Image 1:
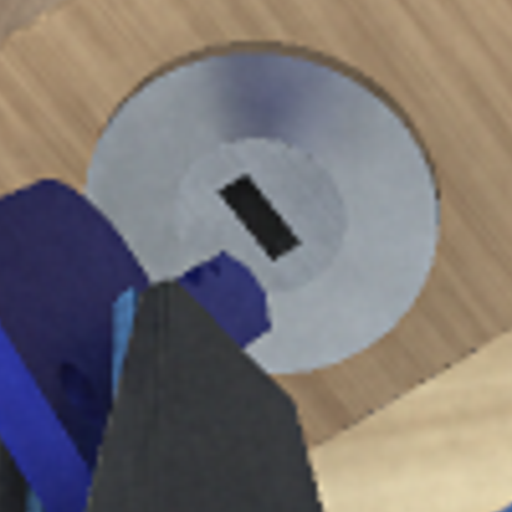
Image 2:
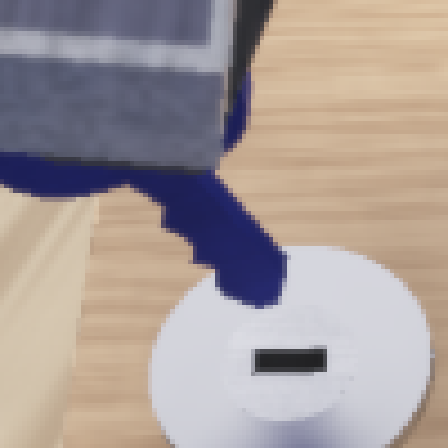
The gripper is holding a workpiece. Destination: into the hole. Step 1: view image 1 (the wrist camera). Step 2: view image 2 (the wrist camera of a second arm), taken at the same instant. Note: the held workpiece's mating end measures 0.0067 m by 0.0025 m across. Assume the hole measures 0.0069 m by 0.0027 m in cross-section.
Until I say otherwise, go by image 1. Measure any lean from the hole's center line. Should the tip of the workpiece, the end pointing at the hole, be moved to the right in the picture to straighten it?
No

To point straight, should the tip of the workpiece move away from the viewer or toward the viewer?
toward
